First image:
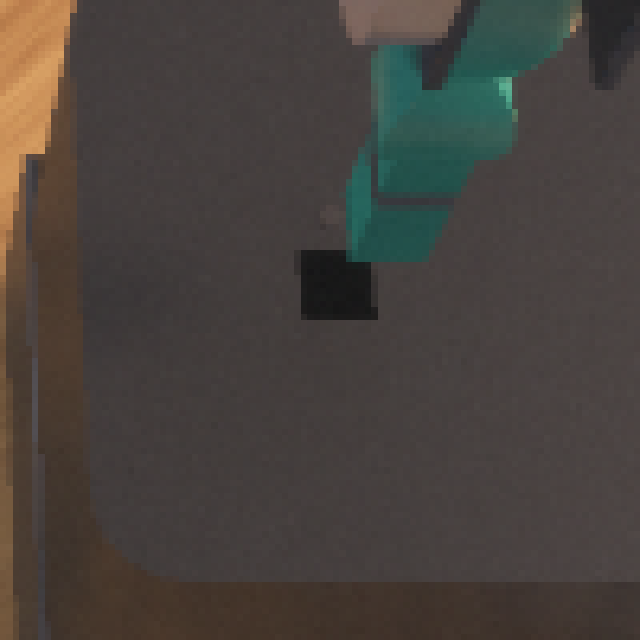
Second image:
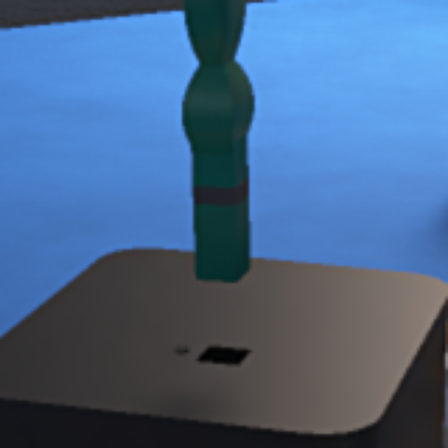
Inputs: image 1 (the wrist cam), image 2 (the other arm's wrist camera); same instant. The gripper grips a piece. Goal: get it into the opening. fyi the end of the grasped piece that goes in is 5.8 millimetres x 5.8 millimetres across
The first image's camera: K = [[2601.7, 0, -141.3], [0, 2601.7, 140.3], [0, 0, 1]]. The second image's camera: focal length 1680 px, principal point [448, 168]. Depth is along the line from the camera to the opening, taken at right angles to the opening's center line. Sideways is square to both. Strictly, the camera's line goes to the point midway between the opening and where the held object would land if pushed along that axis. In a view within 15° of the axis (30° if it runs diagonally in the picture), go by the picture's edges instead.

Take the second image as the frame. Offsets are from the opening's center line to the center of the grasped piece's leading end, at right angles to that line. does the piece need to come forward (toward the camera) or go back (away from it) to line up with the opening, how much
forward, 1.9 mm

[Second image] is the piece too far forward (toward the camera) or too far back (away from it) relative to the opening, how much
too far back, 1.9 mm

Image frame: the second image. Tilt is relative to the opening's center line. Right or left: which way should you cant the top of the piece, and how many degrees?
Right, 2 degrees

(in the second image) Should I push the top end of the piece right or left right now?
Right

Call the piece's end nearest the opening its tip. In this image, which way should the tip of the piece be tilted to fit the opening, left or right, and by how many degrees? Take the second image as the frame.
Left, 2 degrees
